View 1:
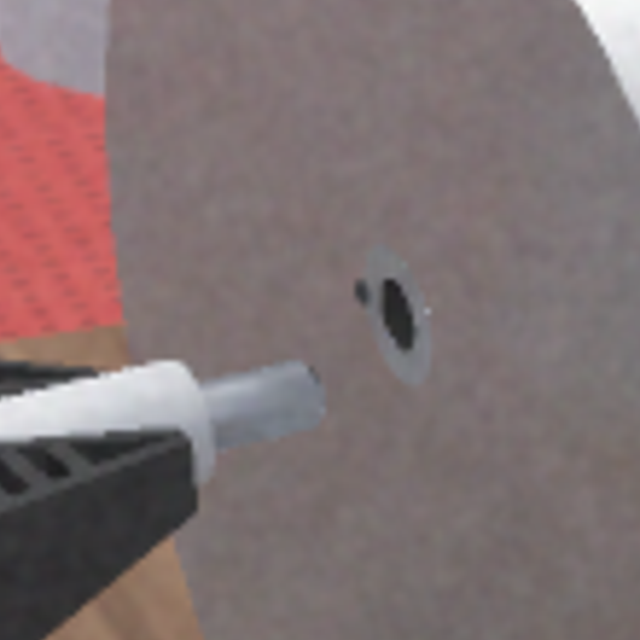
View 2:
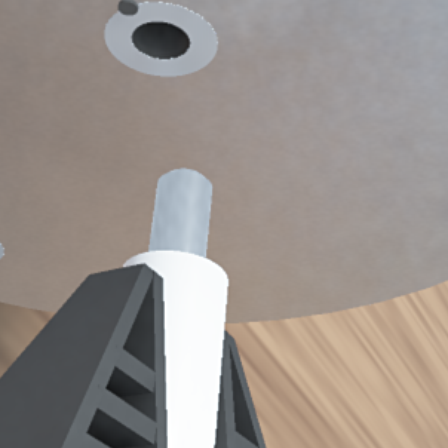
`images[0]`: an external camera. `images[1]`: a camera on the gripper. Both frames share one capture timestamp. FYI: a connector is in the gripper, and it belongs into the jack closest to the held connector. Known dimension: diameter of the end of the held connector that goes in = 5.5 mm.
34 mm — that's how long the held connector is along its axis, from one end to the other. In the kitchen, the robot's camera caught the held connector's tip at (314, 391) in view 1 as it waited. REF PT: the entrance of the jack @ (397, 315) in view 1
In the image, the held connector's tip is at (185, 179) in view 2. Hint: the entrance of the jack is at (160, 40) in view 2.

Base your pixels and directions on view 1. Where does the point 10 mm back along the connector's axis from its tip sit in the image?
(197, 419)

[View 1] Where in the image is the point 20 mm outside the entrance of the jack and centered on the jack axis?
(168, 369)

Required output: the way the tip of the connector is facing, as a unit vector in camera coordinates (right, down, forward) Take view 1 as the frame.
[0.96, -0.19, 0.21]

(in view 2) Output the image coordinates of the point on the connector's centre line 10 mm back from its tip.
(175, 267)

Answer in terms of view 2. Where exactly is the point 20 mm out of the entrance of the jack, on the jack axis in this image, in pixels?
(136, 210)

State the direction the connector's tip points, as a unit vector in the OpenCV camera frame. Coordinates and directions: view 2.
[0.11, -0.81, 0.58]

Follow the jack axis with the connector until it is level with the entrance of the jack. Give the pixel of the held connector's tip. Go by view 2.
(196, 88)

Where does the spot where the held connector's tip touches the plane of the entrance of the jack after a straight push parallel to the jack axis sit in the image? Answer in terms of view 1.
(447, 360)

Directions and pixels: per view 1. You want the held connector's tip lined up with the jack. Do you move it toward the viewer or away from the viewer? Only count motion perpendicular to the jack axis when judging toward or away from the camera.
Away

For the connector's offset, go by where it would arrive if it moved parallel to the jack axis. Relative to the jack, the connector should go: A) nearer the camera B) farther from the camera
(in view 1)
B

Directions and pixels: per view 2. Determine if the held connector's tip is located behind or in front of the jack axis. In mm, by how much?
7.2 mm behind
